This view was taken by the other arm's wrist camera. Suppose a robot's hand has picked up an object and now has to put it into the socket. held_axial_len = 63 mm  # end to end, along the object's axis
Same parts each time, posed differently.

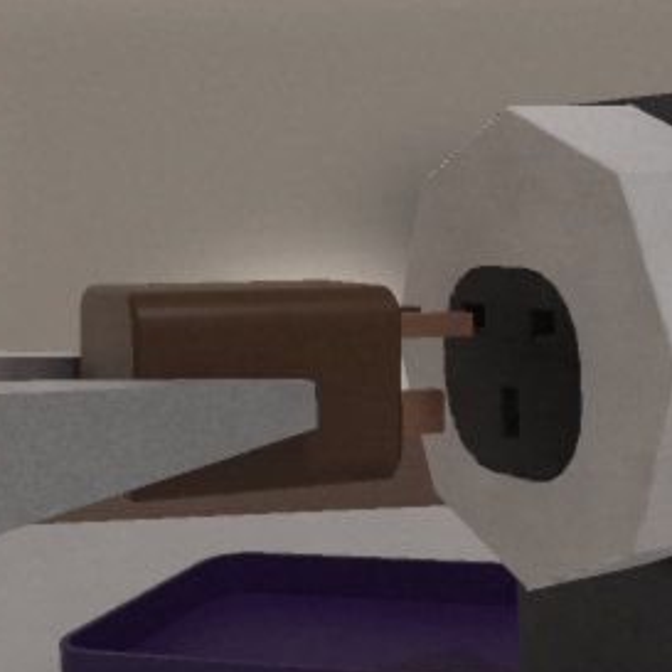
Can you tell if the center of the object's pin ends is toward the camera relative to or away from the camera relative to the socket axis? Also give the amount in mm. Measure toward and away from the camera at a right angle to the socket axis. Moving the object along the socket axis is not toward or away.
away, 10 mm
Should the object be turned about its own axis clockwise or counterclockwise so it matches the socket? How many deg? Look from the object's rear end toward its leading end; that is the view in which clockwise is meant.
0°
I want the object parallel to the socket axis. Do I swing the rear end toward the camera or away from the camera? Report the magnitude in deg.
toward, 5°
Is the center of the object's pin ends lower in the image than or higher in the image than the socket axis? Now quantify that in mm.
higher, 2 mm
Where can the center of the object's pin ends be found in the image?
(440, 370)
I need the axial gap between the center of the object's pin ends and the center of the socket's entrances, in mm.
8 mm

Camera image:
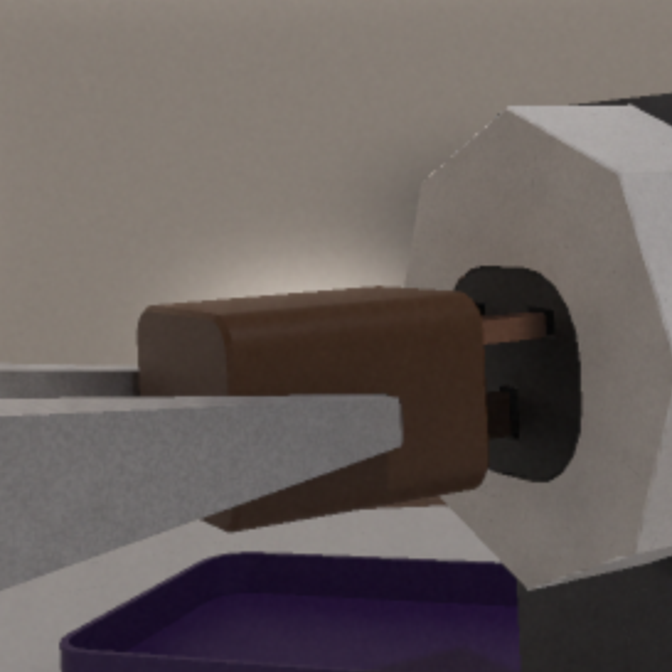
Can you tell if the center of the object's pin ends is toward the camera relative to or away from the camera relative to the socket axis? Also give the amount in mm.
0 mm
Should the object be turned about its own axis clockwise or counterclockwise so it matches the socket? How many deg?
0°
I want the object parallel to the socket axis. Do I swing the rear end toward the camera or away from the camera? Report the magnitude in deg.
0°
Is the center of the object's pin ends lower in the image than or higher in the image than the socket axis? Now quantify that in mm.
0 mm
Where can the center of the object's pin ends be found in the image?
(504, 372)
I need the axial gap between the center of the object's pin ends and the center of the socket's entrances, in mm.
1 mm

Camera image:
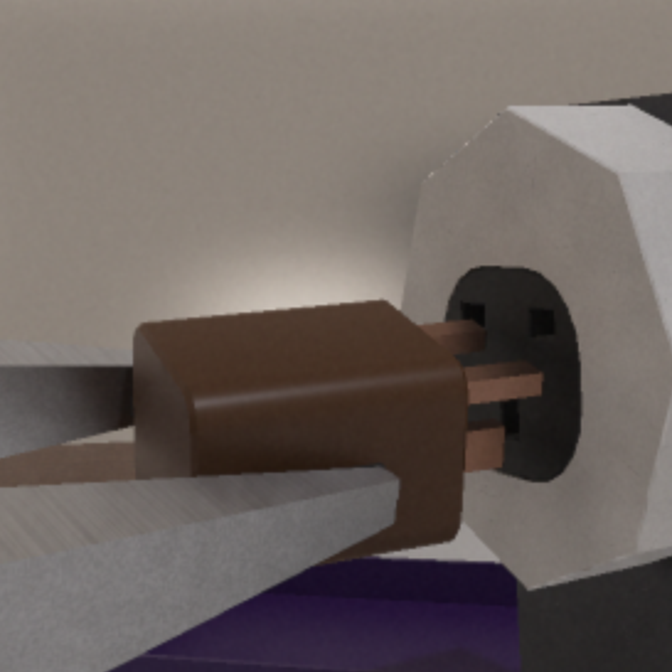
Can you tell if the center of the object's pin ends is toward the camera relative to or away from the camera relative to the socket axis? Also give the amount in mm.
toward, 3 mm
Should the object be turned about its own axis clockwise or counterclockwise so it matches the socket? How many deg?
counterclockwise, 15°
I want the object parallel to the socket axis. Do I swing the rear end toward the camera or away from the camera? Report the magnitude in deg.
toward, 8°
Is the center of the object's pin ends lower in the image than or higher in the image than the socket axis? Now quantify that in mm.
lower, 6 mm
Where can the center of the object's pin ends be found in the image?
(503, 404)
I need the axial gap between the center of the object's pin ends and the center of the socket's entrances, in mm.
4 mm

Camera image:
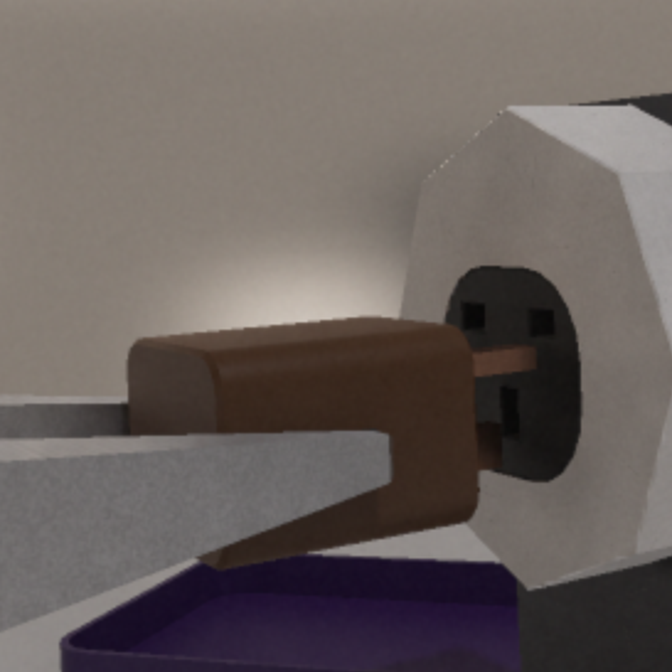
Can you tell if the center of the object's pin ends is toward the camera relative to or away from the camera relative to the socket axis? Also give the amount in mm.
away, 1 mm
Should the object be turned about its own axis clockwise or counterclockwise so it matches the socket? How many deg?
0°
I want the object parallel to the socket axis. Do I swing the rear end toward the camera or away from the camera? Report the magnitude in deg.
0°
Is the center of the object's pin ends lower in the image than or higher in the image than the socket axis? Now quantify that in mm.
lower, 5 mm
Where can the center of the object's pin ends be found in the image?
(495, 402)
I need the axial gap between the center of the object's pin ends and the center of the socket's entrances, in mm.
3 mm

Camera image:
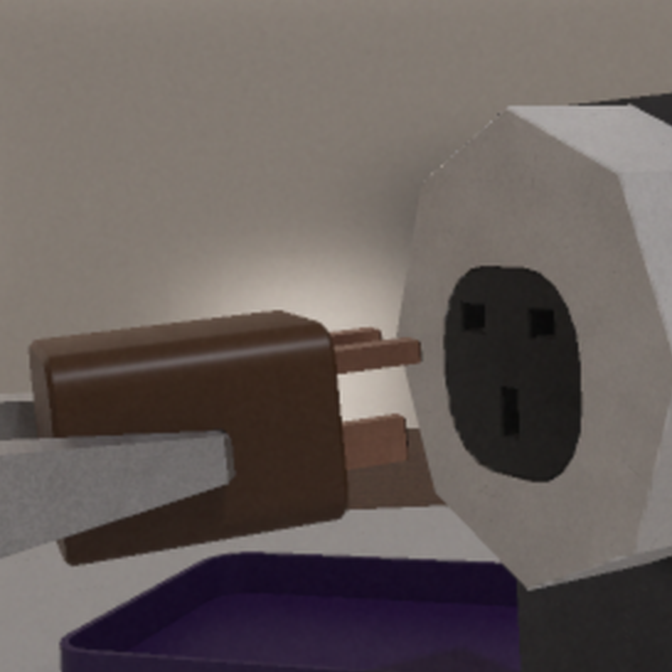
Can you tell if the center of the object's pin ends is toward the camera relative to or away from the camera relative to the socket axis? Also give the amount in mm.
away, 7 mm
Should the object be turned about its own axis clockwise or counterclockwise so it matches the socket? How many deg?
0°
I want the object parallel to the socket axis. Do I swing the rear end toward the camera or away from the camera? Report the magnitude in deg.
toward, 12°
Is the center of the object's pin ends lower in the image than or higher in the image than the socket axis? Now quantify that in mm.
lower, 2 mm
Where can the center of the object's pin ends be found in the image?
(401, 395)
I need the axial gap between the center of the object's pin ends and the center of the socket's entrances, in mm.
19 mm

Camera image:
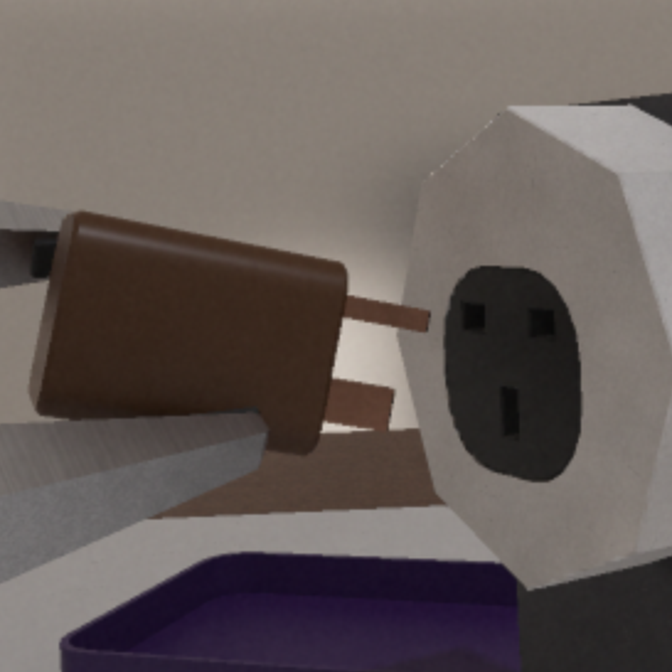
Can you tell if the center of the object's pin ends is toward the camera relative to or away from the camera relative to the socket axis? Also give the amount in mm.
away, 10 mm
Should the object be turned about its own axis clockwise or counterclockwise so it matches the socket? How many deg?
0°
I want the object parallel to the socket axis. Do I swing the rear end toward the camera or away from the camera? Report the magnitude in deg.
toward, 12°
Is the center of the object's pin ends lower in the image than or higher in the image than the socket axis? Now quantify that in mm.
higher, 3 mm
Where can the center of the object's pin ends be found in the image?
(397, 369)
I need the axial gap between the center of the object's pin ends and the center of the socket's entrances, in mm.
18 mm

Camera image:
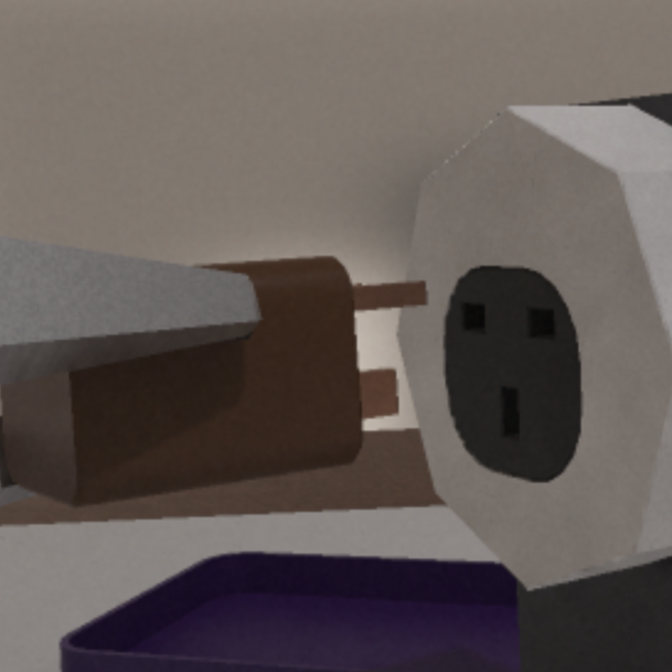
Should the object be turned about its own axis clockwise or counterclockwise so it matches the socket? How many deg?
clockwise, 3°
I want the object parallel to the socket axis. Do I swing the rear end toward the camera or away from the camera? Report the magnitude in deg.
0°
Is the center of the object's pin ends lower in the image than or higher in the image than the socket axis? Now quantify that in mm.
higher, 7 mm
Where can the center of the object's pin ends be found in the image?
(390, 347)
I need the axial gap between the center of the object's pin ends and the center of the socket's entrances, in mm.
24 mm

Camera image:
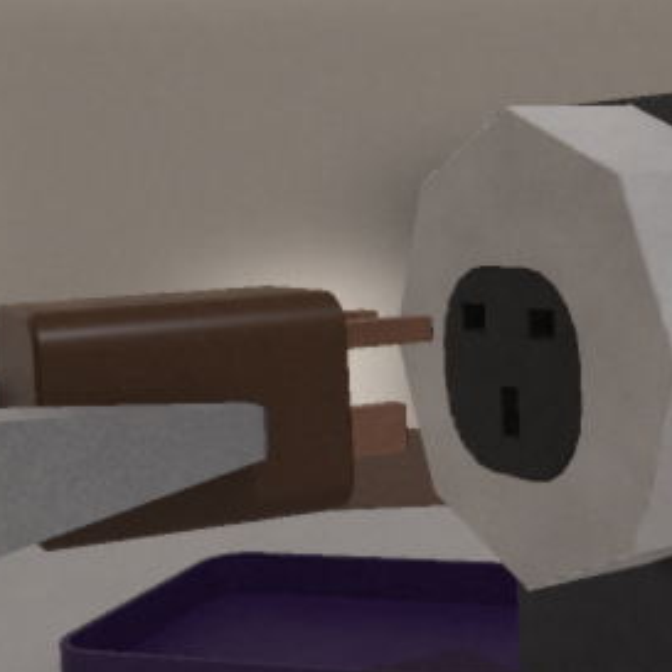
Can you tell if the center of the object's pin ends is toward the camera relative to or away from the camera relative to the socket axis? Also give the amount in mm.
toward, 10 mm
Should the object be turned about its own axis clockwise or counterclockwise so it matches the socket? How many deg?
clockwise, 1°
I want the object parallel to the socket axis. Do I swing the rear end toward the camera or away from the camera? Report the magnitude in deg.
toward, 6°
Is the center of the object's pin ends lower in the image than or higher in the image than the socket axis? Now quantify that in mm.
higher, 1 mm
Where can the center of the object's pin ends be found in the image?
(400, 380)
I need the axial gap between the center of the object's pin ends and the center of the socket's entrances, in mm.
29 mm
